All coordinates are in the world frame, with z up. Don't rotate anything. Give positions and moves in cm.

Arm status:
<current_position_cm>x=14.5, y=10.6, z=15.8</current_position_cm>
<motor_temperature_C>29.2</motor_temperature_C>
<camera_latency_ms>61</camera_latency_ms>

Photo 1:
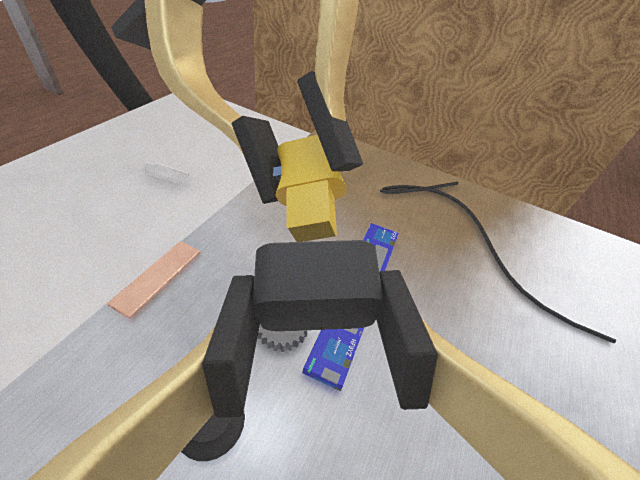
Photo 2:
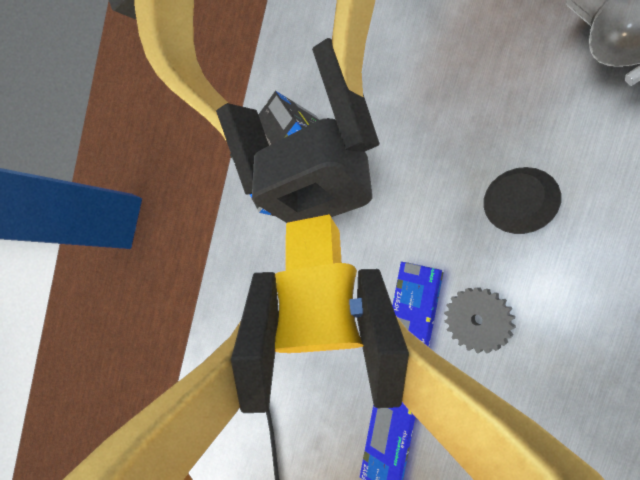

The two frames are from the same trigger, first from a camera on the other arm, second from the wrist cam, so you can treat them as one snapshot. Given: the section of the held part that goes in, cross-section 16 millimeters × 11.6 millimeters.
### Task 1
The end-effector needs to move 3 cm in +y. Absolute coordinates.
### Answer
x=14.5, y=13.6, z=15.8
